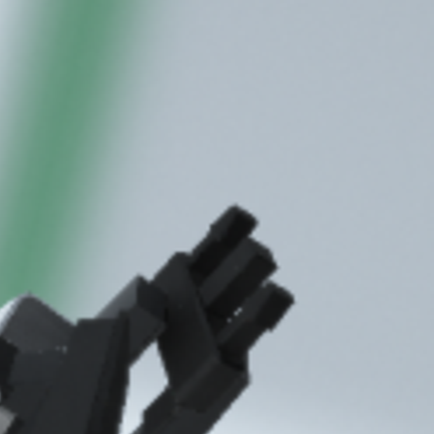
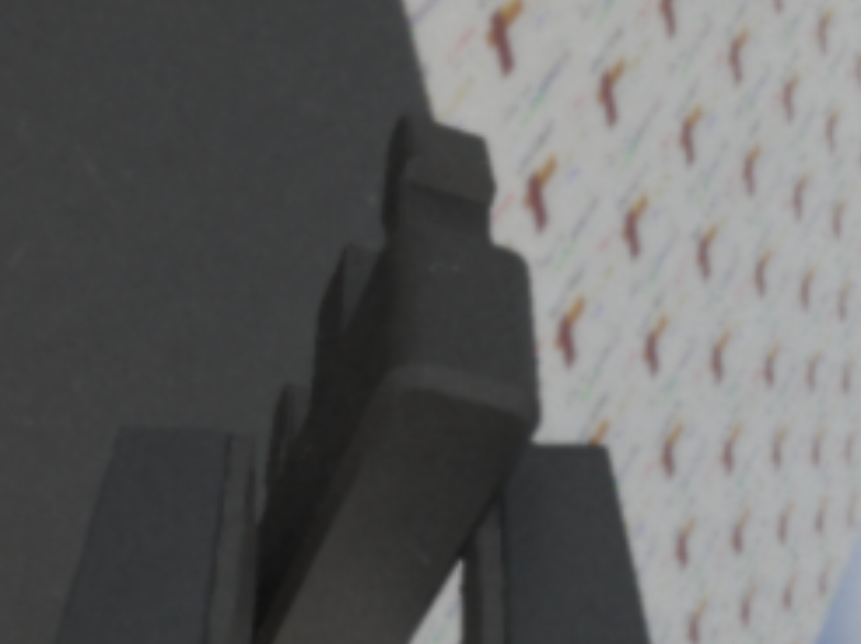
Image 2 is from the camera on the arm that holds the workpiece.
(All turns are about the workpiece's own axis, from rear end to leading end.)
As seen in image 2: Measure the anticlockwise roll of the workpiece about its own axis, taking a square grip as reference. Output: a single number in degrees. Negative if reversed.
-18

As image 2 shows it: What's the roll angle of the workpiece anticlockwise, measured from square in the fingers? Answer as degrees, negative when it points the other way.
-18

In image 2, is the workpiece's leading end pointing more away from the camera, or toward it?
away
